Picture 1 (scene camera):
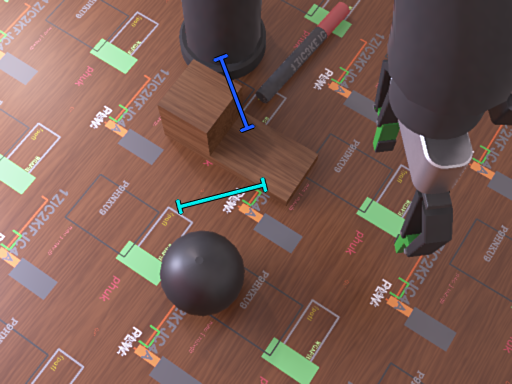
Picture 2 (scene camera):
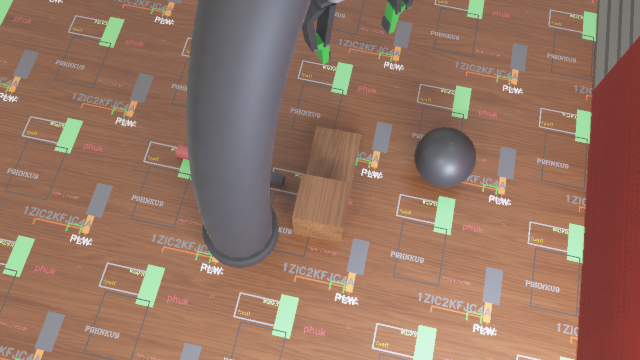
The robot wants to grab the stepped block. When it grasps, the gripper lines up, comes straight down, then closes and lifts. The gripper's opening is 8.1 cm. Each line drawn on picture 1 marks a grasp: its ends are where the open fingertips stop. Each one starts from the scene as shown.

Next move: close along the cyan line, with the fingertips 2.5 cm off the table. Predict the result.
The fingers miss it, and close on air.

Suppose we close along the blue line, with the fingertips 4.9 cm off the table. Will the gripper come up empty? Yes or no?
Yes
